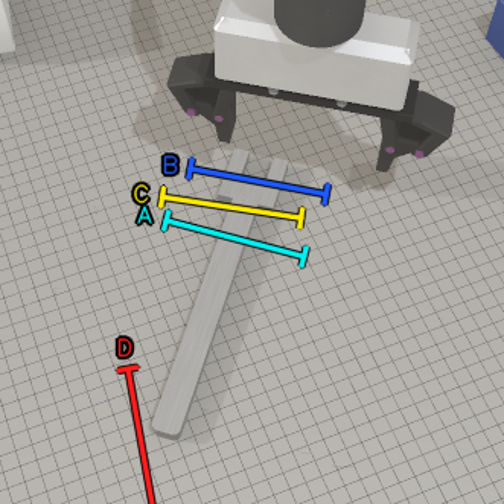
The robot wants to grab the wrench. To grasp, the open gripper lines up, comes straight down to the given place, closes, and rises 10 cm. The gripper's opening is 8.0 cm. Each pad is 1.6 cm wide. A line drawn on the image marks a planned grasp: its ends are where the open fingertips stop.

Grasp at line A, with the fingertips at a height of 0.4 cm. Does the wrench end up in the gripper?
Yes.
